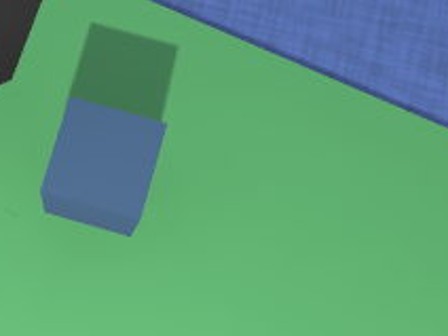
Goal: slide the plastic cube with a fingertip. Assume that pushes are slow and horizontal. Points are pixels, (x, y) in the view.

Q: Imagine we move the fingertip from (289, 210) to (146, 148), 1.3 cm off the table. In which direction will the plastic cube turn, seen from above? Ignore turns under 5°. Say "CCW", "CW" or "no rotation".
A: CCW
